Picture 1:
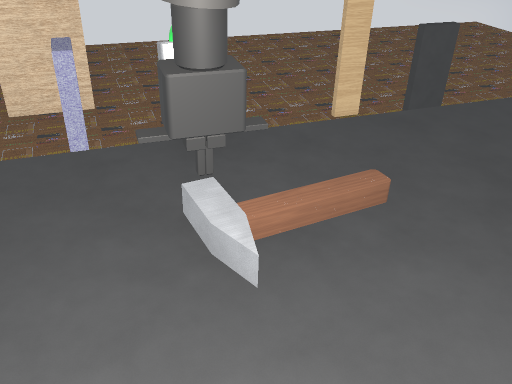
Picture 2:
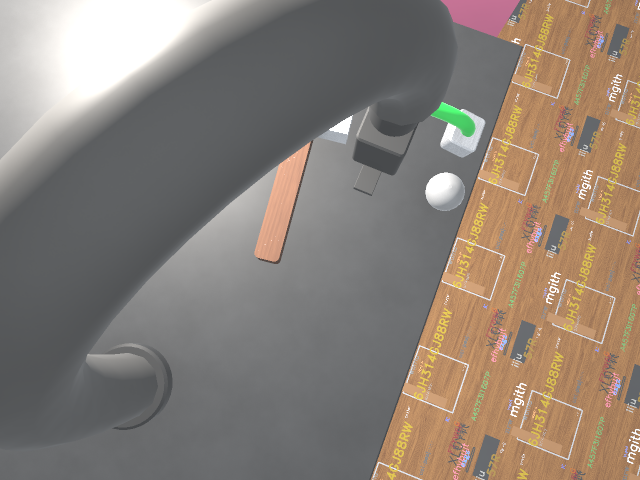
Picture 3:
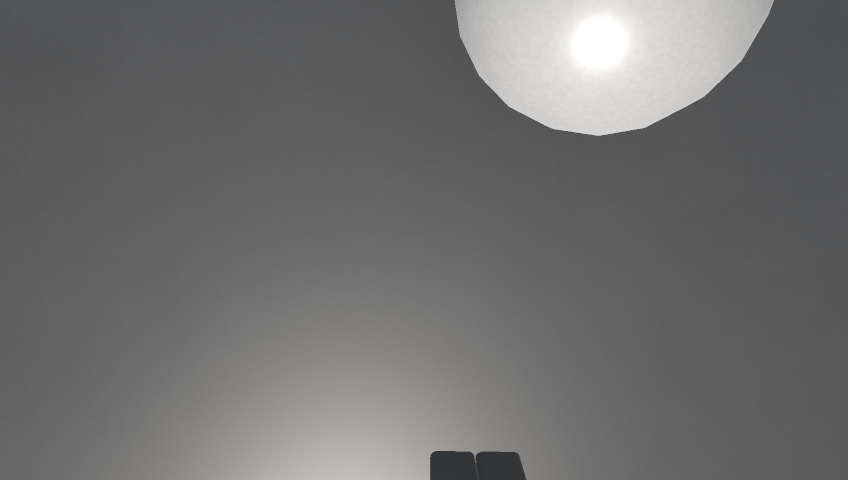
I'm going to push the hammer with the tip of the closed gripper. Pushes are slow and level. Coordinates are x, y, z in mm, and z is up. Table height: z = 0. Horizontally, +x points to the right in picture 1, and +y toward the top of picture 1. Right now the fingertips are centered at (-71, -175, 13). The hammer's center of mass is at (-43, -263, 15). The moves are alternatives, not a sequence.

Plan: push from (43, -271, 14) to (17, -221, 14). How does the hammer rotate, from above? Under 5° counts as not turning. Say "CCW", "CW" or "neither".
CCW

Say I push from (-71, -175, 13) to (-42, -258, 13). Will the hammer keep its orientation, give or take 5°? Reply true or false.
true

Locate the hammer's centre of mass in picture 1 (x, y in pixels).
(227, 220)
